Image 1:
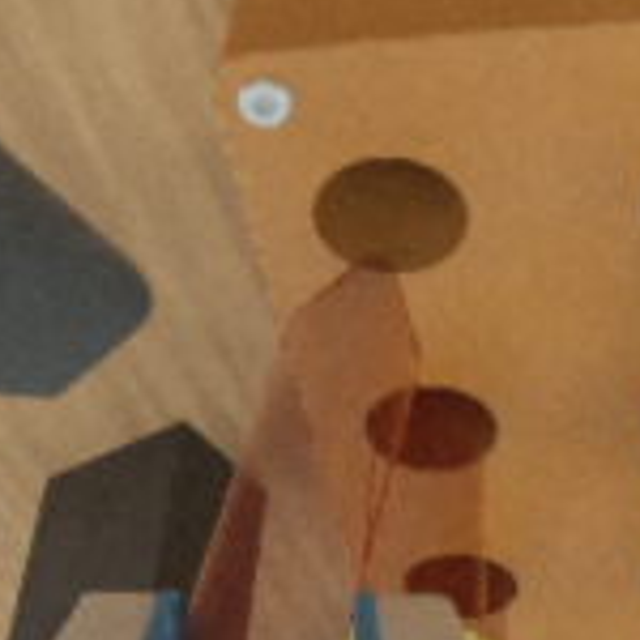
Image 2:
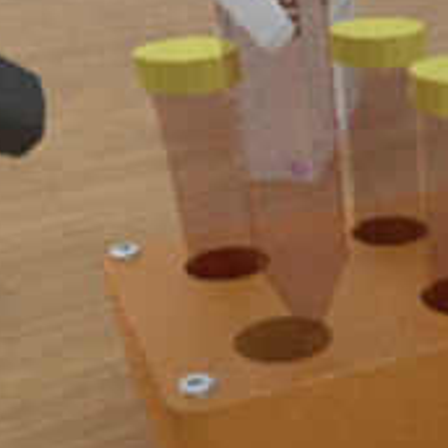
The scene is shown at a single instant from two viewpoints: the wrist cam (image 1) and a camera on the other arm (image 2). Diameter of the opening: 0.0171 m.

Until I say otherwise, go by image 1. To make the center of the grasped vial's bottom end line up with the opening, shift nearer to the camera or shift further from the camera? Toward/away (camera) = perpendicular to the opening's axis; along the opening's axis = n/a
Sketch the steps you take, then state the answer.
Image 1: tip at (378, 265), opening at (390, 217)
Image 2: tip at (311, 325), opening at (283, 339)
Let g be the gap along the axis, d the offset away from image 1's camera, and s the offset to the right in image 1
s ≈ -0.9 mm
In image 1 it looks 5.4 mm out along the axis: 0.66 g + 0.75 d = 5.4
In image 2 it looks 5.1 mm across the axis (right is positive): 1.0 d - 0.03 s = 5.1
Solving: g = 2.4 mm, d = 5.1 mm
Answer: nearer
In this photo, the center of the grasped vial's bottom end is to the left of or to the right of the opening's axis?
left
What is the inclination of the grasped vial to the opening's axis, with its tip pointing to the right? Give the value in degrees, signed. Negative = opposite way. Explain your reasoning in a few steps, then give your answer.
Tip at (378, 265)
30 mm back along its center line: (314, 473)
If it were straight, that would be at (358, 480)
The difference has a component of 43.9 px to the left
At about 10.4 px/mm, that's 43.9 / 10.4 = 4.2 mm
Its rear end leans asin(4.2 / 30) = 8° that way, so its tip points to the right
Answer: 8
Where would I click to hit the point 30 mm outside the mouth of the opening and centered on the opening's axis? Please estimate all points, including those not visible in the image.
(371, 428)
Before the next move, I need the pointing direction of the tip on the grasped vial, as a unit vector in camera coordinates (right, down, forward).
[0.22, -0.78, 0.59]
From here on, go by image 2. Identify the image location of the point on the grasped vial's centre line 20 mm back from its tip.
(297, 218)
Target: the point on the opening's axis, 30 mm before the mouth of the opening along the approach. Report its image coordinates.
(255, 162)
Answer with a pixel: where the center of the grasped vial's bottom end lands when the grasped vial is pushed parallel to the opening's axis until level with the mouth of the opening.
(312, 337)
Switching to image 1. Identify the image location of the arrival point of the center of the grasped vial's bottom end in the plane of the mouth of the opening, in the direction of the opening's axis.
(379, 250)
